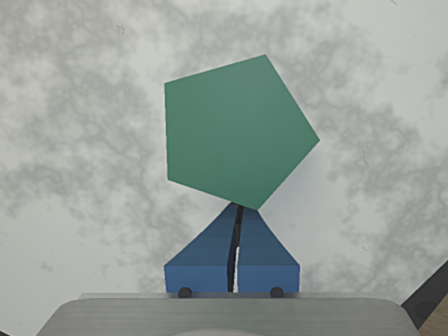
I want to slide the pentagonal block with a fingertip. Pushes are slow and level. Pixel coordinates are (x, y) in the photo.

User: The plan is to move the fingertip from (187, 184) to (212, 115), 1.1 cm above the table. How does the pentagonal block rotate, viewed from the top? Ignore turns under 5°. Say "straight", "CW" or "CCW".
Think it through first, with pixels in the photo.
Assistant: In the photo, it goes mostly up.
The center of mass is at (238, 124). Projected to the push's height, it's at (239, 120).
The push's line passes left of the center of mass.
Pushing up, left of the center of mass, turns it clockwise.
Answer: CW
